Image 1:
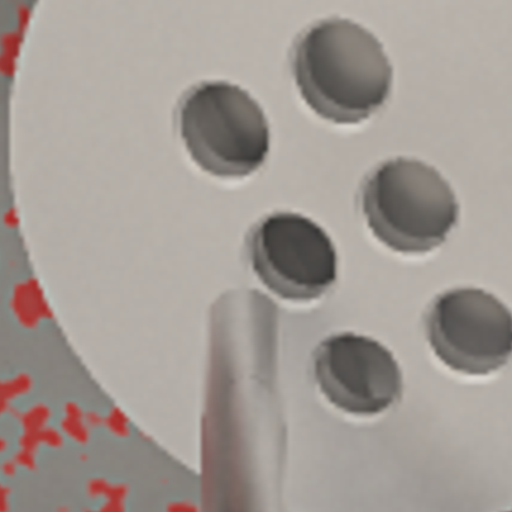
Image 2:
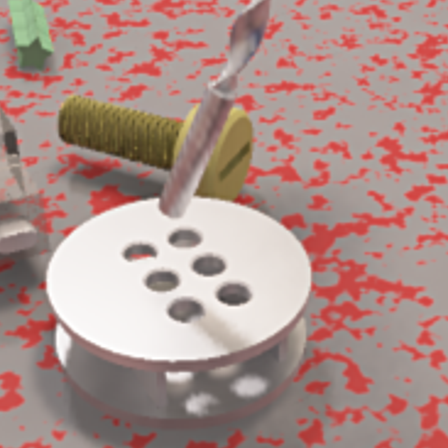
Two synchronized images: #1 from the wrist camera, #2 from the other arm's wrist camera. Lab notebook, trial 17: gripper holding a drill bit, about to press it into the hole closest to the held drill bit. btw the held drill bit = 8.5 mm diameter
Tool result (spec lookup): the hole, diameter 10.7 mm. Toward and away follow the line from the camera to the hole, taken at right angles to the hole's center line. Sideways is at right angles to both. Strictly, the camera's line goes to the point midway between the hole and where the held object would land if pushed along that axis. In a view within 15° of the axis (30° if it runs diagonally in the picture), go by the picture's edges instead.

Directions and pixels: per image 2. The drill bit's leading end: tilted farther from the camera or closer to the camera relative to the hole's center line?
farther
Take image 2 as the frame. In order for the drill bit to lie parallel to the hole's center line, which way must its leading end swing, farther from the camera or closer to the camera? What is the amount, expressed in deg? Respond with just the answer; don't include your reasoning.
4° closer
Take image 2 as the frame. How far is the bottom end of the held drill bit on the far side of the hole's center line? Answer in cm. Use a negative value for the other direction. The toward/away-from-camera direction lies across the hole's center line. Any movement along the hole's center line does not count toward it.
0.42
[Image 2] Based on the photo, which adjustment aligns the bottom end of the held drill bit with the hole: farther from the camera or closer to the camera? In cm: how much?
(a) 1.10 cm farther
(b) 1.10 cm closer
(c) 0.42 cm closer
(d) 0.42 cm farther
c
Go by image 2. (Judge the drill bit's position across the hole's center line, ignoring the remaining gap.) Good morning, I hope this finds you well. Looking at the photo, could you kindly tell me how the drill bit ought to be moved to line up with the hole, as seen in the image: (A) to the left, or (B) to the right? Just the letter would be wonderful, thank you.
A
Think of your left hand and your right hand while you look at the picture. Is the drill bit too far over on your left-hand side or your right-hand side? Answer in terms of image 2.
It's too far over on the right-hand side.
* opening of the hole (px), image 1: (290, 262)
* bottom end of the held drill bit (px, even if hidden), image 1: (243, 319)
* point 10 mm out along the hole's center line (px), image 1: (260, 301)
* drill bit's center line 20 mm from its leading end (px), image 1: (243, 424)
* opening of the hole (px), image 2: (162, 279)
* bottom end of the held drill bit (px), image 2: (170, 211)
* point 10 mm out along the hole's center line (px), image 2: (161, 253)
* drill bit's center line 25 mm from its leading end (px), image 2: (200, 142)
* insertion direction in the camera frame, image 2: [0.02, 0.71, 0.71]
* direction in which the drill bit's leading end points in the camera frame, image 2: [-0.35, 0.62, 0.70]
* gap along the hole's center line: 2.20 cm
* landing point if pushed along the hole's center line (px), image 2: (172, 270)
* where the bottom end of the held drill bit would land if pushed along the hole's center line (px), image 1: (313, 228)
